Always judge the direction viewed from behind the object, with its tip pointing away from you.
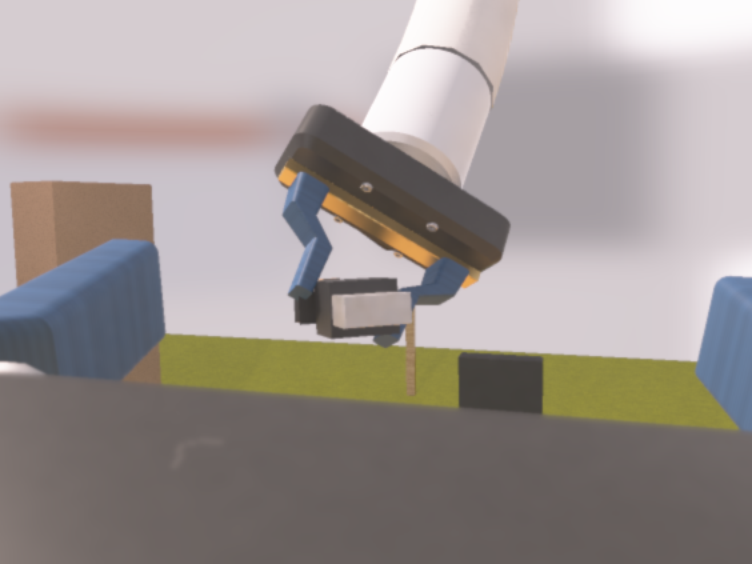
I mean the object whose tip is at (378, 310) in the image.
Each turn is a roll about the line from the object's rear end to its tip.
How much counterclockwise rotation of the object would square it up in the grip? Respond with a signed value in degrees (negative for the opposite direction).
32
